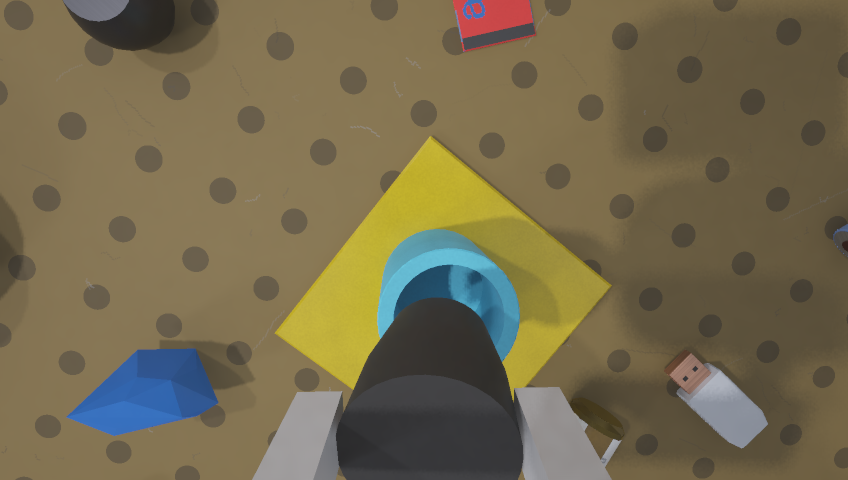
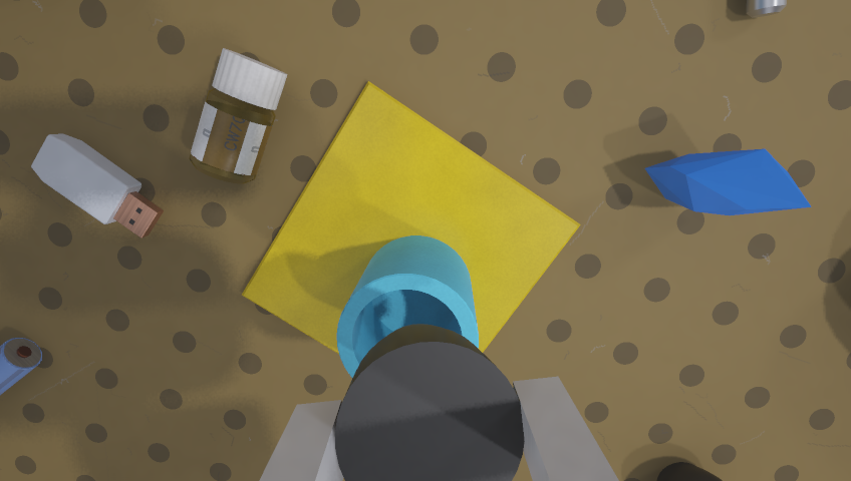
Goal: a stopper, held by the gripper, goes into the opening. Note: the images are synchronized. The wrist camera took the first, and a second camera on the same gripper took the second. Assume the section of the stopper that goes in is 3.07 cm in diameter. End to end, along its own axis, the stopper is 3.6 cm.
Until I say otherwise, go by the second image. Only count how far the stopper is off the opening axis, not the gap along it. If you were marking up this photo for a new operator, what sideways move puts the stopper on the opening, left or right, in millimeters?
Left, 4.4 mm
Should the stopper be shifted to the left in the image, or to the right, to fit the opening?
It should be shifted to the left.
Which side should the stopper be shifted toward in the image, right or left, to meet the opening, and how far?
Left, 4.4 mm
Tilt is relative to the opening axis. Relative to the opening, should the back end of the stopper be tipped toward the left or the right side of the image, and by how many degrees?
Toward the left side, 5 degrees
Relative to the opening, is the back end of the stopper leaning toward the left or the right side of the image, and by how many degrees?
Toward the right side, 5 degrees
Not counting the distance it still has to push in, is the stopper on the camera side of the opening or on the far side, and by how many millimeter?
On the camera side, 1.1 mm.
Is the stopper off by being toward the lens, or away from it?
Toward the lens, 1.1 mm.
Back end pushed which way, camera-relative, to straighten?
Away from the camera.
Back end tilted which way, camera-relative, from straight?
Toward the camera.
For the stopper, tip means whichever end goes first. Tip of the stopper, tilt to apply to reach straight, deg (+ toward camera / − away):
13°
